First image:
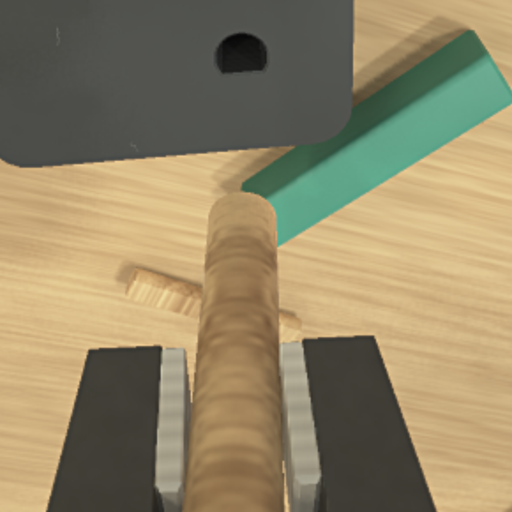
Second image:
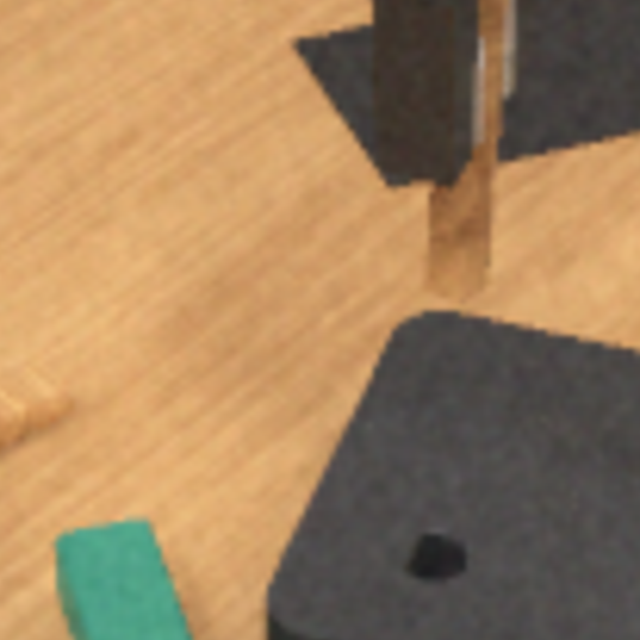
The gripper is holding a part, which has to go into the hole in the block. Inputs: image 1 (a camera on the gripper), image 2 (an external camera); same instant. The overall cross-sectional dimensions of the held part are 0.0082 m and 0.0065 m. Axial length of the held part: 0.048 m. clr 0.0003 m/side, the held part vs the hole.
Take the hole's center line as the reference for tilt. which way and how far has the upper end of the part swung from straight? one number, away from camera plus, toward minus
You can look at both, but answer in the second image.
+2°
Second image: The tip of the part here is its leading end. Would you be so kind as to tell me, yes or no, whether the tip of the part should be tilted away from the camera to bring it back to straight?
Yes
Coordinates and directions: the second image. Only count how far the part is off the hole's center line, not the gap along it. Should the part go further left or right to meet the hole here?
left
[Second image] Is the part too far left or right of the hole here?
right
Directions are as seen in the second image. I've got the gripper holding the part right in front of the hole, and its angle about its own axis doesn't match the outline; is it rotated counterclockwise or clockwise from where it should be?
It's rotated 4° clockwise from where it should be.
